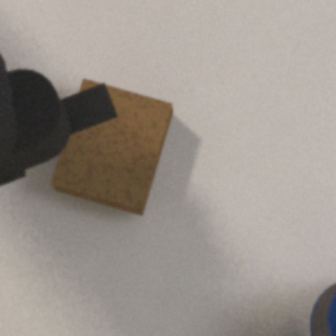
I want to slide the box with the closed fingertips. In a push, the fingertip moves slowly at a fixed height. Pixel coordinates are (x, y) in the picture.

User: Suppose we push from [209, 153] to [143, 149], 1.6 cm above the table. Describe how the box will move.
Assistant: It slides along with almost no turn.
